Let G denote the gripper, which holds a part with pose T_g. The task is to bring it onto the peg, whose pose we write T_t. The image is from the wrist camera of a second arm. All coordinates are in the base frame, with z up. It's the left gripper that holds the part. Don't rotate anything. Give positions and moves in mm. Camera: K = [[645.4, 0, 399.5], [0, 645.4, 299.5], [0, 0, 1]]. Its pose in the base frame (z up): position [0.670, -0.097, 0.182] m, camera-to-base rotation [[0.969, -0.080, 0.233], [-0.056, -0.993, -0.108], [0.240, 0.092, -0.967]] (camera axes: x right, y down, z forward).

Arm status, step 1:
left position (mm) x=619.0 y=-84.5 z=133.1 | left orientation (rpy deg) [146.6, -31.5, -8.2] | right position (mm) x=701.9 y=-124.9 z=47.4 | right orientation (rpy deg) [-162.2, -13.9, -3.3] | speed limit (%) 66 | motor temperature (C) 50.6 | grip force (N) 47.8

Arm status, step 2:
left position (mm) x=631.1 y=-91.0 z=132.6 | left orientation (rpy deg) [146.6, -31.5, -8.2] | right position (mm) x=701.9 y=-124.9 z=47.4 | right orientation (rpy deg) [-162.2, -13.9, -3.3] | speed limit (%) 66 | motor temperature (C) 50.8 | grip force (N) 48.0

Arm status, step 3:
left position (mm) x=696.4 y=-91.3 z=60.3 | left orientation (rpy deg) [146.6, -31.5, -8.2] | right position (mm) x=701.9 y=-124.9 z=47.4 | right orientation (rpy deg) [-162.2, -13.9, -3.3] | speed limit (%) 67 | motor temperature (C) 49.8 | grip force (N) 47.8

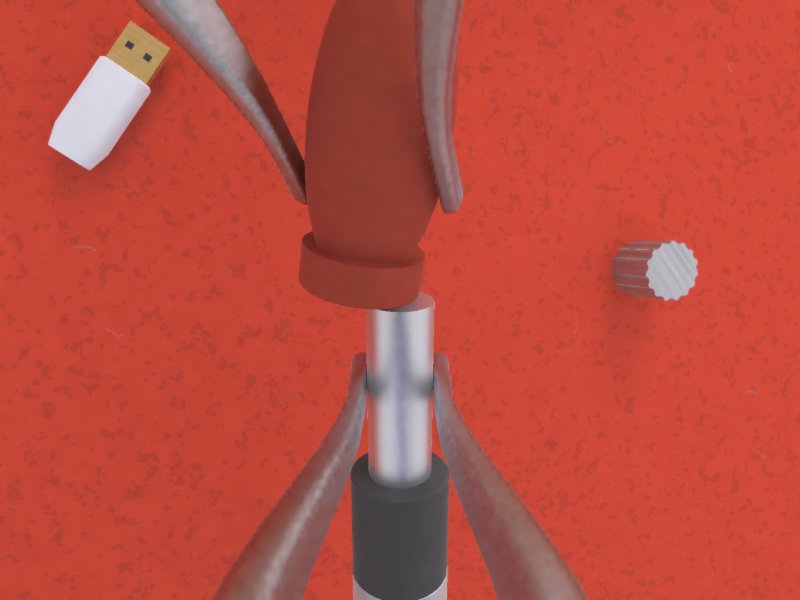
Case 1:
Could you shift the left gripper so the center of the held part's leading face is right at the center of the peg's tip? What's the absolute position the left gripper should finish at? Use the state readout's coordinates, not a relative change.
x=703.5 y=-94.5 z=65.1
